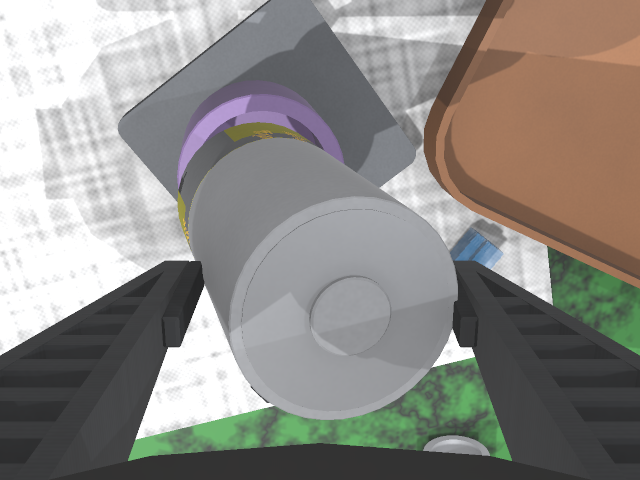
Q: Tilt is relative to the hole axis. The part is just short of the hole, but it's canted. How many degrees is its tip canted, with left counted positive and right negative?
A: +9°
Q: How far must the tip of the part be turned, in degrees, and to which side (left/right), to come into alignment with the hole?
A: 9 degrees, right
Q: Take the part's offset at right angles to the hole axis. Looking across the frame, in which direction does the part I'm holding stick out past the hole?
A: To the left.
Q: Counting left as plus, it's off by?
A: 3.1 mm
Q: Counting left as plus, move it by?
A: -3.1 mm
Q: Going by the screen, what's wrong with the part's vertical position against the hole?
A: It's high
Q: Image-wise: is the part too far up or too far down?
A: Too far up
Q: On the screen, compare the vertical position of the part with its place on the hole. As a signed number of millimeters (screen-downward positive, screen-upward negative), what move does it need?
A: +3.0 mm
